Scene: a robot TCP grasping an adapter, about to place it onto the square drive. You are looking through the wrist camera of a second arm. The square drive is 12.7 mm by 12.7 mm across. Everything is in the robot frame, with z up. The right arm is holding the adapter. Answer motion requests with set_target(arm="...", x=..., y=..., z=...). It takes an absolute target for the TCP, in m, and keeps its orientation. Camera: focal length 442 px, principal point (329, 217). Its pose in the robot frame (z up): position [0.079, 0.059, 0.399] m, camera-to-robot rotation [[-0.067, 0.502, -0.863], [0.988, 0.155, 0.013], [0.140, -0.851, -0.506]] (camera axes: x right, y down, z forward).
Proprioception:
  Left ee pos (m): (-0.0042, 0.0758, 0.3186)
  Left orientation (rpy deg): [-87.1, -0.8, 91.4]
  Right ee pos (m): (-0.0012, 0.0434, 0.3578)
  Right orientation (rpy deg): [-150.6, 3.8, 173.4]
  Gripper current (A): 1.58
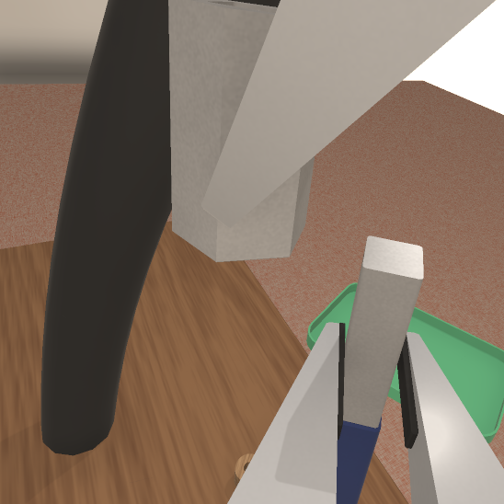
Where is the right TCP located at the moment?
(-0.0012, 0.0434, 0.3578)
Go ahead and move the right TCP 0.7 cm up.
set_target(arm="right", x=-0.0012, y=0.0434, z=0.3648)
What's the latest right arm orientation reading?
[-150.6, 3.8, 173.4]
